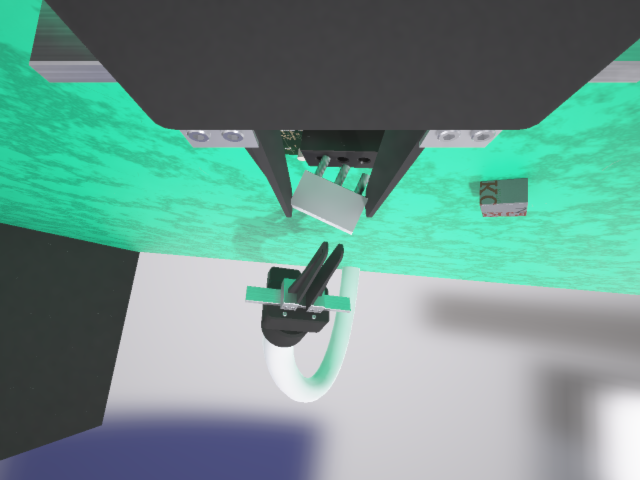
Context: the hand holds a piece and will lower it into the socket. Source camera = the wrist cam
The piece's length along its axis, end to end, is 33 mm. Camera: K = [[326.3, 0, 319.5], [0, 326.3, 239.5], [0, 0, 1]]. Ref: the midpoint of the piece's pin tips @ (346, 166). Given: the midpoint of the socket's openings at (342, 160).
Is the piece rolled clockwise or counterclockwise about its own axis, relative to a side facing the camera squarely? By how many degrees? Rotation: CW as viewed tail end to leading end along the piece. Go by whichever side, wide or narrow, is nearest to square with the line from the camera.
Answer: 6 degrees counterclockwise
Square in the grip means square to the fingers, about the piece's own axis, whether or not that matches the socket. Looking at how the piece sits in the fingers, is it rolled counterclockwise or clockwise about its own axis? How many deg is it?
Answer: 3 degrees counterclockwise
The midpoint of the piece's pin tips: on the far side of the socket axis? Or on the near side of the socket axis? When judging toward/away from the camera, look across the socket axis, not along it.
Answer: near side
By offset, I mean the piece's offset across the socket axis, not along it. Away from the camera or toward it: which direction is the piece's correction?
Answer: Away from the camera.
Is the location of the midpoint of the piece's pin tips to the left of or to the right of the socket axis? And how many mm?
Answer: 2.5 mm right
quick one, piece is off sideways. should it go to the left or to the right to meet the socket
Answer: to the left
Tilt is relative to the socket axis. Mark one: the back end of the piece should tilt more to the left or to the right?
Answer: right
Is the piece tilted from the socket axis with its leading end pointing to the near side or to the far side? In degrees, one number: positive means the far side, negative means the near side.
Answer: -7
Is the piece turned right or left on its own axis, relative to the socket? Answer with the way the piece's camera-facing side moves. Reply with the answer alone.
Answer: right
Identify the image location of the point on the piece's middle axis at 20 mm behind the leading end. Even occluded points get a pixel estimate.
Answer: (331, 198)
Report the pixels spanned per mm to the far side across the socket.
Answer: 0.8
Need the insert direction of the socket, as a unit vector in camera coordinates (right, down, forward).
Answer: [0.12, -0.98, 0.18]
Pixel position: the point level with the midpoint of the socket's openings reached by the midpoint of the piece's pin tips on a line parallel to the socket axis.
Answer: (347, 157)
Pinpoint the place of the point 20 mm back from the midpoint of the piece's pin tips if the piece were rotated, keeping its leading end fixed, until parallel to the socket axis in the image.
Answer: (342, 200)
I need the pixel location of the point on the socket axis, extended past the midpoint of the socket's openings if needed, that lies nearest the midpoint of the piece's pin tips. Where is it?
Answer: (341, 168)
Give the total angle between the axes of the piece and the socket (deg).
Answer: 20
